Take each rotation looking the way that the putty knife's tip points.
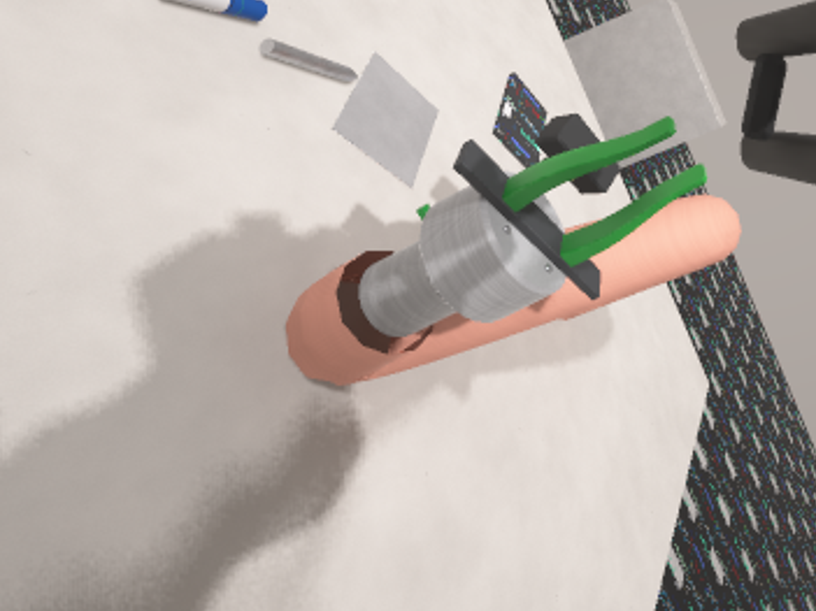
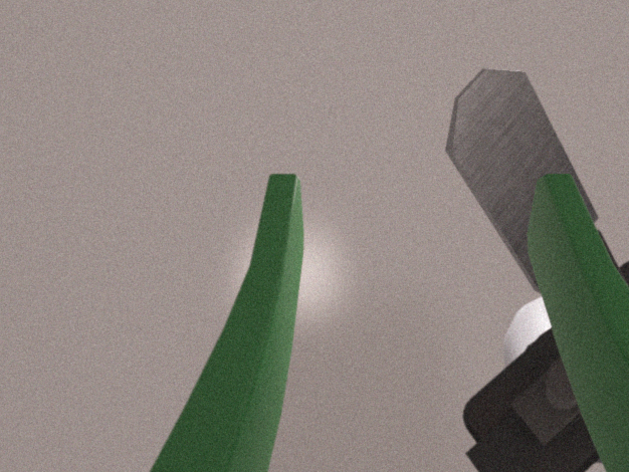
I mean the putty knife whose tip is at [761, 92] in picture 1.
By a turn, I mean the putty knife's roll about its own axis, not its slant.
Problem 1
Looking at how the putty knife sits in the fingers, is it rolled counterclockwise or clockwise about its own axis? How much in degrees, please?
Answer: Clockwise, 13.9 degrees
